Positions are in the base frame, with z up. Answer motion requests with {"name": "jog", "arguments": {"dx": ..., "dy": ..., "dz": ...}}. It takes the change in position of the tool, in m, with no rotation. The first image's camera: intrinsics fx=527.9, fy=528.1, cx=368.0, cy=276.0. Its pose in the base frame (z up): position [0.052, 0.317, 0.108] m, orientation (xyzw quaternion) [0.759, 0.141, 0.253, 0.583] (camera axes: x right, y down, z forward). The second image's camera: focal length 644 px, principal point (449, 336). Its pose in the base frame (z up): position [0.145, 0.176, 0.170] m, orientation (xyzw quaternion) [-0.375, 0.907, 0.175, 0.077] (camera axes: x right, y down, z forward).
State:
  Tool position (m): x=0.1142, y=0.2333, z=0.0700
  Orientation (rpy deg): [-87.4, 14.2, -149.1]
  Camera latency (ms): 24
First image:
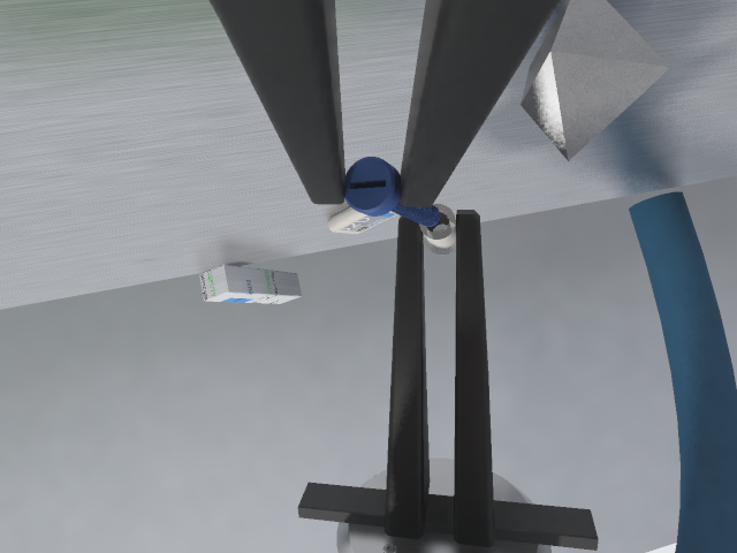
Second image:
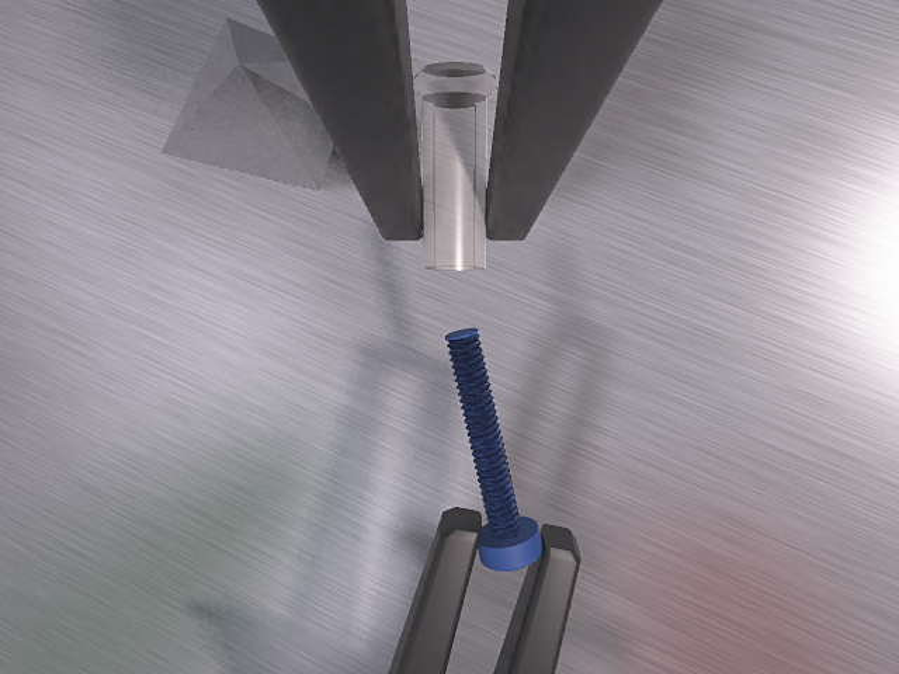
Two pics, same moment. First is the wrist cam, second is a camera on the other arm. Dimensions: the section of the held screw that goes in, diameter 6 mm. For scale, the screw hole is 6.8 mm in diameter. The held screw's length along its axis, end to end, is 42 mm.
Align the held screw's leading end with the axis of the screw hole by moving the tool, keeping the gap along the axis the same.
{"name": "jog", "arguments": {"dx": 0.0009, "dy": 0.0008, "dz": 0.0000}}
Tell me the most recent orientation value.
[-87.4, 14.2, -149.1]
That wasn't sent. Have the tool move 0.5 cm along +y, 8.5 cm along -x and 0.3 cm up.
{"name": "jog", "arguments": {"dx": -0.0850, "dy": 0.0050, "dz": 0.0030}}
